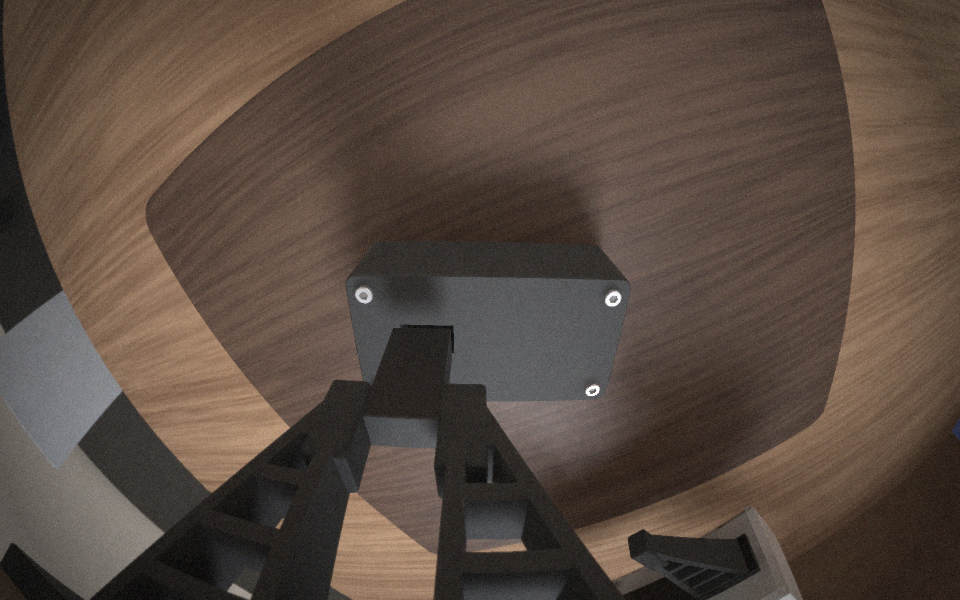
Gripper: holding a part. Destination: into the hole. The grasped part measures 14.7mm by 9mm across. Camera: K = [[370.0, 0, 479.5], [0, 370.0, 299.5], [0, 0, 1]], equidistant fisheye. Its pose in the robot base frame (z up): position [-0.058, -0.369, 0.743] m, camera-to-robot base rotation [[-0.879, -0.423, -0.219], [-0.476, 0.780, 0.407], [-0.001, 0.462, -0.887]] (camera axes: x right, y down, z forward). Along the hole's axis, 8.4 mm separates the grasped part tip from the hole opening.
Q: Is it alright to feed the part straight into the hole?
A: Not yet. Move the part 0.9 mm right and 4.5 mm to the far side. Then slide it straight in.
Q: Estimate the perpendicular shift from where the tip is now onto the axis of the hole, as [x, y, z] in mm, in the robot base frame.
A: [-2.0, 4.1, 0.0]
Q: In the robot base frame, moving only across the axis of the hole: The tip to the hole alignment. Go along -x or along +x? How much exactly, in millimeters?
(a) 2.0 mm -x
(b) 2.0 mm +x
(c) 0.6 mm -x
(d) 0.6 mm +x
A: a
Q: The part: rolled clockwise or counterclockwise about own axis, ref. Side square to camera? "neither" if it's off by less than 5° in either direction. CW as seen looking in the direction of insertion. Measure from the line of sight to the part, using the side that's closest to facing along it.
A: counterclockwise
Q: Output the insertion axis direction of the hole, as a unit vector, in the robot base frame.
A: [0.00, 0.00, -1.00]
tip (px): (423, 342)
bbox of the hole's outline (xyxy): [400, 324, 454, 353]
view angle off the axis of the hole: 34°
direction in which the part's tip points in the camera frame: [0.00, -0.46, 0.89]
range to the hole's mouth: 10.5 cm
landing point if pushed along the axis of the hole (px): (427, 325)
